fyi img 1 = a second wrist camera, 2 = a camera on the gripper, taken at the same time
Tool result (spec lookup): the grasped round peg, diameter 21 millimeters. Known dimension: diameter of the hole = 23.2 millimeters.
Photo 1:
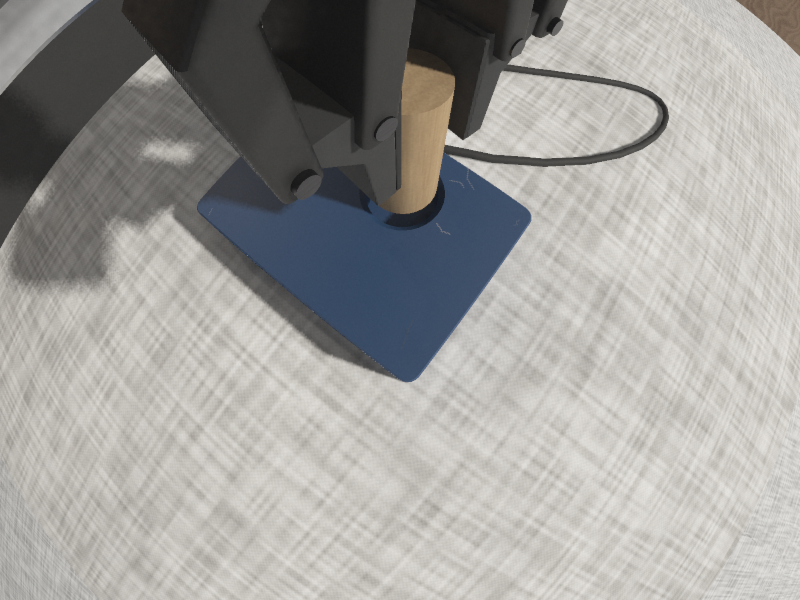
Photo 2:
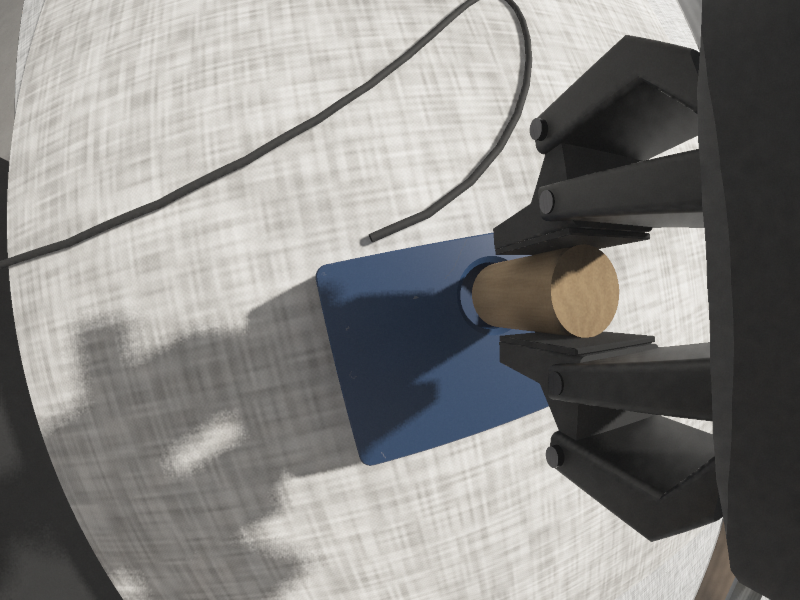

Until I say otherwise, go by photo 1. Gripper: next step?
It's lined up and straight, so slide it straight in.
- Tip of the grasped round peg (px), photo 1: [402, 183]
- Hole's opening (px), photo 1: [402, 191]
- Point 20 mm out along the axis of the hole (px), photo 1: [402, 155]
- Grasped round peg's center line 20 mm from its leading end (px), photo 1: [403, 144]
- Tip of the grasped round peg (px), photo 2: [501, 295]
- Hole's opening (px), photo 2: [493, 295]
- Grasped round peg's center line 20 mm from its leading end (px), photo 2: [533, 293]
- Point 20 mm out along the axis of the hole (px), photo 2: [524, 294]
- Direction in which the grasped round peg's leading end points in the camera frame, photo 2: [-0.21, 0.01, 0.98]
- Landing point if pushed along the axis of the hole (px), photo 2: [494, 295]
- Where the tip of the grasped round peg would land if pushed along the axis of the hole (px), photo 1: [402, 191]
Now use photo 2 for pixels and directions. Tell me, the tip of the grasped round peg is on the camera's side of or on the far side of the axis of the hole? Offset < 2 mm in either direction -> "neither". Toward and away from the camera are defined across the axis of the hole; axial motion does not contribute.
neither
